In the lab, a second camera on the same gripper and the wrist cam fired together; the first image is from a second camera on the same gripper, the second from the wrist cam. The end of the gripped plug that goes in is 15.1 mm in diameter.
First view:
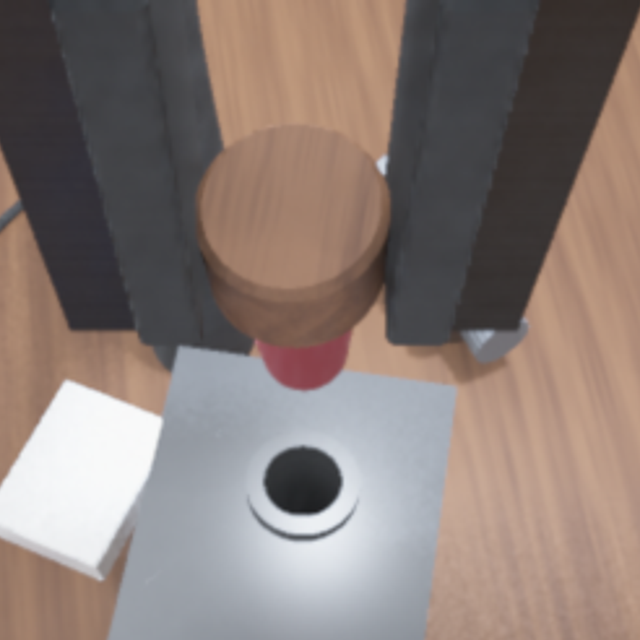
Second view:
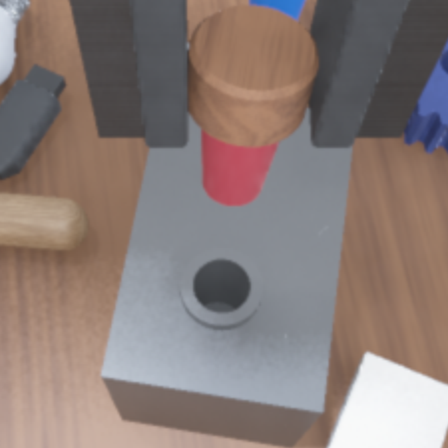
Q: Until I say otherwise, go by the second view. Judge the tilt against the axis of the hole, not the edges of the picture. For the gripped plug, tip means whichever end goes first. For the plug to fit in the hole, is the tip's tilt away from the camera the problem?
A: No
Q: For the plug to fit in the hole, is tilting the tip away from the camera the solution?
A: Yes
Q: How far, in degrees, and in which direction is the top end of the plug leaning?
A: 2° to the right
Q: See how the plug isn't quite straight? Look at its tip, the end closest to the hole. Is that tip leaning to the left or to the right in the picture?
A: Left
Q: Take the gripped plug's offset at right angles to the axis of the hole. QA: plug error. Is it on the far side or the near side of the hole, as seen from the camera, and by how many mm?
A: Far side, 3.3 mm
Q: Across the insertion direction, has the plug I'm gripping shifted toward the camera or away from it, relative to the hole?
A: It has shifted away from the camera.
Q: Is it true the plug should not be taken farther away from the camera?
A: Yes
